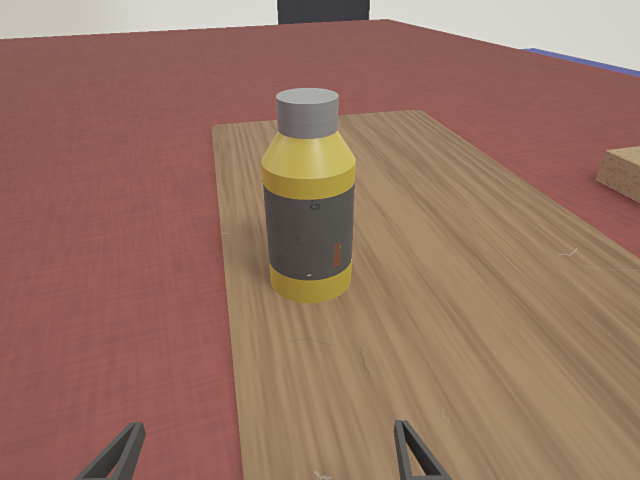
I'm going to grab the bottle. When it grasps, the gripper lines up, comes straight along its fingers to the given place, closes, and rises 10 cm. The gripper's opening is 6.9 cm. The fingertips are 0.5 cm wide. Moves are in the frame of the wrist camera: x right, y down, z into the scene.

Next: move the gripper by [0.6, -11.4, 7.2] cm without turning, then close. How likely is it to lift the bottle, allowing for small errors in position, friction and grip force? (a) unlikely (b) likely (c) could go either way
c
